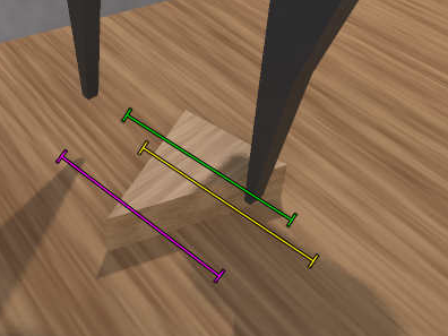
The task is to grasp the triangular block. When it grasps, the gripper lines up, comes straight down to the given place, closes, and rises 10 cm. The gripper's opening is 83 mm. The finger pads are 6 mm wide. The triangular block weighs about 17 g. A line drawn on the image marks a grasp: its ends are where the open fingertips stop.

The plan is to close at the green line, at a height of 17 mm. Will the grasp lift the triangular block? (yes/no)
no
